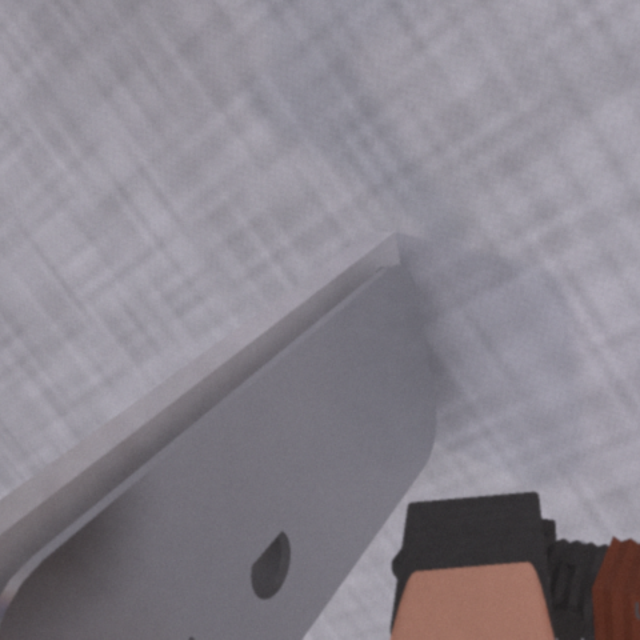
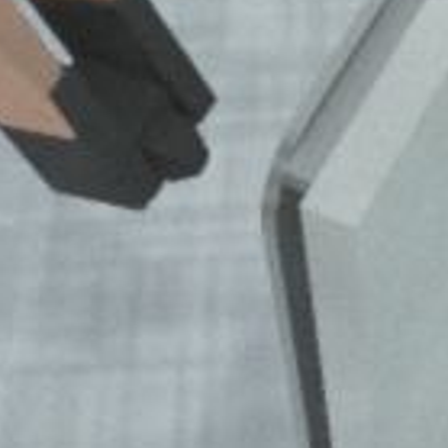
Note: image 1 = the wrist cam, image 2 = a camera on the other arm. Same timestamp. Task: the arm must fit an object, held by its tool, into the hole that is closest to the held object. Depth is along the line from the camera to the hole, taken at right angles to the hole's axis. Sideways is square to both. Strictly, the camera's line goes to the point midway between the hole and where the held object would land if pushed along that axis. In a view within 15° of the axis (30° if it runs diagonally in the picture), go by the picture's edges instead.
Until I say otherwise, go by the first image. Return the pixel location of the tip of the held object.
(398,560)

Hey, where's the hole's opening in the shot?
(271,564)

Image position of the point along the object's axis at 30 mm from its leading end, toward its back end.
(580,588)

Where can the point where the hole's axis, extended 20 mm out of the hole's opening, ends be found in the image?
(370,580)

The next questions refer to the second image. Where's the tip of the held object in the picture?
(201,162)

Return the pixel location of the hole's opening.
(389,199)

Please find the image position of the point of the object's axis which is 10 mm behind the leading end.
(146,140)

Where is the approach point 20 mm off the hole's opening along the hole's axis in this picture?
(275,153)

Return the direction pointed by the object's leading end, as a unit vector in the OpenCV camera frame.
[0.90, 0.32, -0.30]

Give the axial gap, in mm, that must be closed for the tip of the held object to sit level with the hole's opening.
28.2 mm

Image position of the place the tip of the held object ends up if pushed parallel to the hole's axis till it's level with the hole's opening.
(364,229)

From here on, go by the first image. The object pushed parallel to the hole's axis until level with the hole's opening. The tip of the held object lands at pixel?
(251,538)

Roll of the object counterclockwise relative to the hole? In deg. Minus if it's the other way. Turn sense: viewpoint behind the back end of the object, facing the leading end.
-5.7

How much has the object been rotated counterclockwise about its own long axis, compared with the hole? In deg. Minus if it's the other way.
-5.7

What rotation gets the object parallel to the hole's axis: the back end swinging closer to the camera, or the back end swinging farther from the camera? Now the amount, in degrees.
closer, 0.1°

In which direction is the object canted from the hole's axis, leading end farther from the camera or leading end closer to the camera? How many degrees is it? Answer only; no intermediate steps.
closer, 0.1°

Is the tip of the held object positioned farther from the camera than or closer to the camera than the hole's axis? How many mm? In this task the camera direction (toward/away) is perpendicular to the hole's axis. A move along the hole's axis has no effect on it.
closer, 8.0 mm

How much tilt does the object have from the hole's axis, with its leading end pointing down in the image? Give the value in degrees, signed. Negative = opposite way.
-0.1

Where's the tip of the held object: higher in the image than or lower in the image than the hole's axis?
higher

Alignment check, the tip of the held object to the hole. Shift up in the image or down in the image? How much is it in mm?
down, 3.7 mm

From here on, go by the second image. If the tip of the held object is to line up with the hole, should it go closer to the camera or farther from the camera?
farther

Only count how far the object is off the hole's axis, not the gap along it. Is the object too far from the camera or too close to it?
Too close to the camera, by 6.8 mm.
